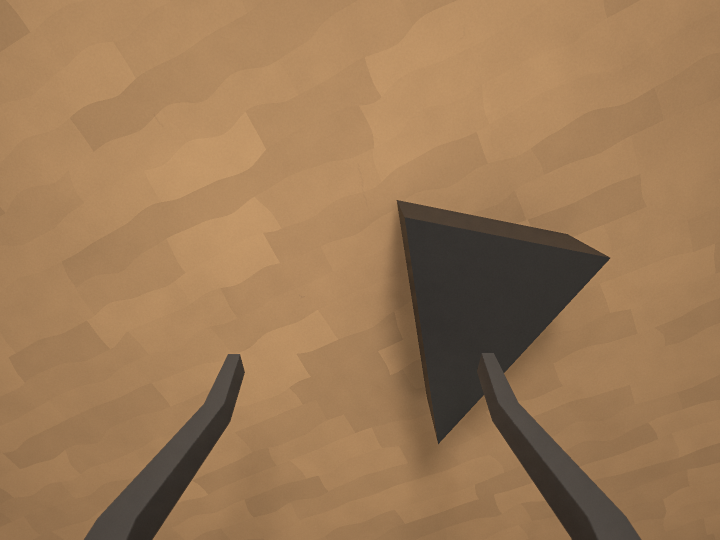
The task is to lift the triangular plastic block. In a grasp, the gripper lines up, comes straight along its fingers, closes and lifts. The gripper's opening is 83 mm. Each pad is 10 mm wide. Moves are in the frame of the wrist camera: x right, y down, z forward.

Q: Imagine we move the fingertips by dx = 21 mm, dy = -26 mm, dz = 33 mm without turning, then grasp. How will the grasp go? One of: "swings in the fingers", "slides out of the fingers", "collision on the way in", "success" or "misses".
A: collision on the way in

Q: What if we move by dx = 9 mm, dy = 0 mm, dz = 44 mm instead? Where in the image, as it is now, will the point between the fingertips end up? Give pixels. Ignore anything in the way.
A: [379, 340]

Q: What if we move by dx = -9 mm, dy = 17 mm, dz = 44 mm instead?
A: [341, 377]
